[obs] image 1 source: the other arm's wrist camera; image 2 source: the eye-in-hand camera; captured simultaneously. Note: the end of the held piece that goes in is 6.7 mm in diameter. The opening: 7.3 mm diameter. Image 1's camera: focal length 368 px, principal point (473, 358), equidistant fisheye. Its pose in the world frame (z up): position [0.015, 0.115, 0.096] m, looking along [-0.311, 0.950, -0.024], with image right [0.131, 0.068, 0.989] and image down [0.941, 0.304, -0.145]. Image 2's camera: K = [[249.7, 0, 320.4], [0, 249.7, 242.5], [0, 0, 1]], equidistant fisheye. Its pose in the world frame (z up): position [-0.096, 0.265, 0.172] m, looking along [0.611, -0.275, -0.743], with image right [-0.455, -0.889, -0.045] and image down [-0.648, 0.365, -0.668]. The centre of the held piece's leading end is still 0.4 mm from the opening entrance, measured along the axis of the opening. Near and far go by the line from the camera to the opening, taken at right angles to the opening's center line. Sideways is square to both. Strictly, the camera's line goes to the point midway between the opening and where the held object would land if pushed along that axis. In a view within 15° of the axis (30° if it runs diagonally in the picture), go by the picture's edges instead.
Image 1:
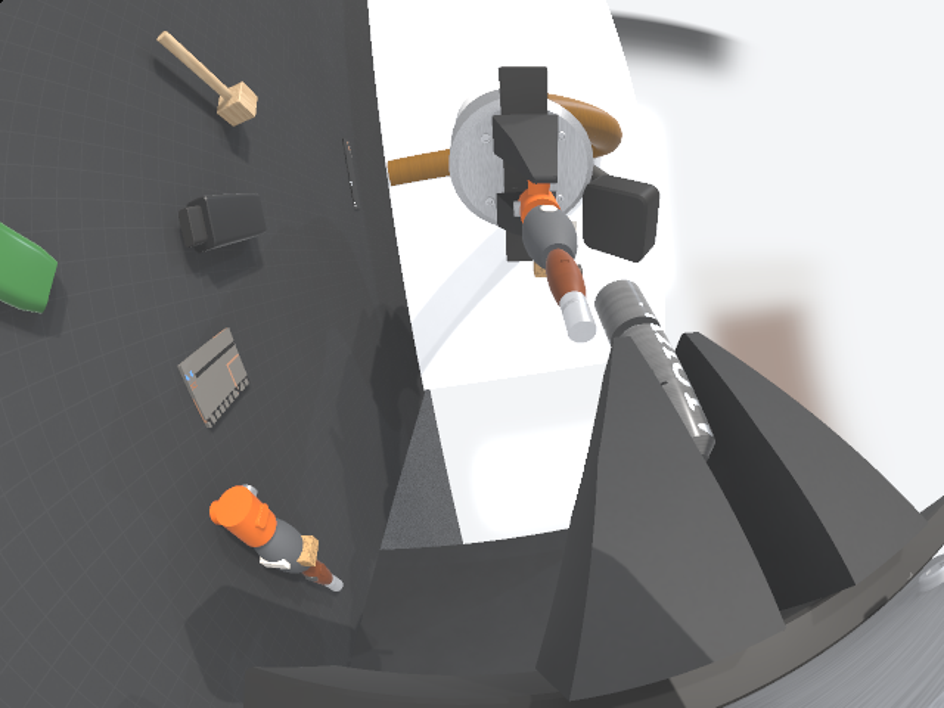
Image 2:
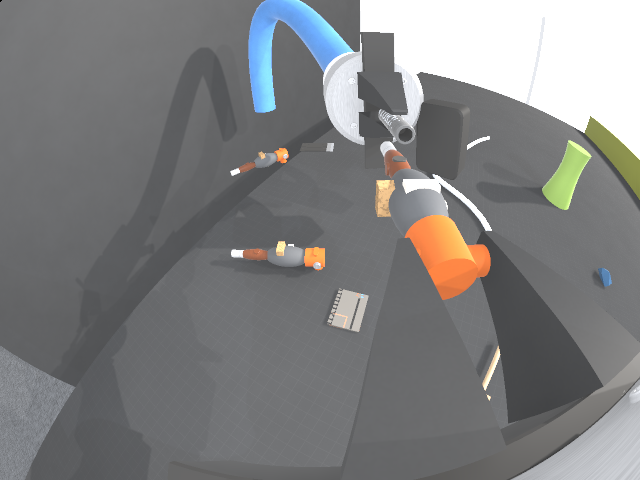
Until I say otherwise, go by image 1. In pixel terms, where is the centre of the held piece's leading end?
(582, 332)

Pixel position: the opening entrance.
(617, 298)

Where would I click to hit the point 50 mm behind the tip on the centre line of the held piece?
(549, 236)

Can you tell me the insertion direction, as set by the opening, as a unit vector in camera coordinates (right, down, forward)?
[0.03, 0.73, -0.68]

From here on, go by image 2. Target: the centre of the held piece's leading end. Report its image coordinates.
(386, 147)

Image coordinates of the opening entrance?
(405, 134)

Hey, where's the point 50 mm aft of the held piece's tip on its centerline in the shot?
(415, 203)

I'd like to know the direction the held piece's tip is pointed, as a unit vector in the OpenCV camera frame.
[0.03, -0.67, 0.74]

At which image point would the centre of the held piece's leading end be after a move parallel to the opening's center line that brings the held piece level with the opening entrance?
(386, 147)

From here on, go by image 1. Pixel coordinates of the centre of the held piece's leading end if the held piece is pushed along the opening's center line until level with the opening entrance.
(583, 333)

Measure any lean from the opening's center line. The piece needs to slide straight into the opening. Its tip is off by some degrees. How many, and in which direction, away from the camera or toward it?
4.2 degrees, toward the camera.

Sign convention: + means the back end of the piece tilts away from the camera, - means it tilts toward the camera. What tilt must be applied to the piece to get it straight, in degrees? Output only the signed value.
-4.2

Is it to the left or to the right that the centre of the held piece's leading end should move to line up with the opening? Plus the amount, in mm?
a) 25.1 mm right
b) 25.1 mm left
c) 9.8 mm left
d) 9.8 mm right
d

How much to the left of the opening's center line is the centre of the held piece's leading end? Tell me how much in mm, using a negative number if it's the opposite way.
+9.8

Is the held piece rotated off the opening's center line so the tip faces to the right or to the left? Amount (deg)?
left, 0.8°

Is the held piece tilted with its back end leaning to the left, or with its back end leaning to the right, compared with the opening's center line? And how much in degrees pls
right, 0.8°

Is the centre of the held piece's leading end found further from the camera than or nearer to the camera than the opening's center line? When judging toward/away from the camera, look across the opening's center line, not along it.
further

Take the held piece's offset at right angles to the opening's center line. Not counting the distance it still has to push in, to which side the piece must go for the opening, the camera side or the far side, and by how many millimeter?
To the camera side, 5.5 mm.

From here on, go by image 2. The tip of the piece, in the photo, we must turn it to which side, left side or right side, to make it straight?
left

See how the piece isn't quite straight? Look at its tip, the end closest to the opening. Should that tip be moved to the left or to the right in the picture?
Left

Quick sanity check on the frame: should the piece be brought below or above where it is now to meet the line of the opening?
Above

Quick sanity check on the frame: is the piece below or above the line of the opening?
Below
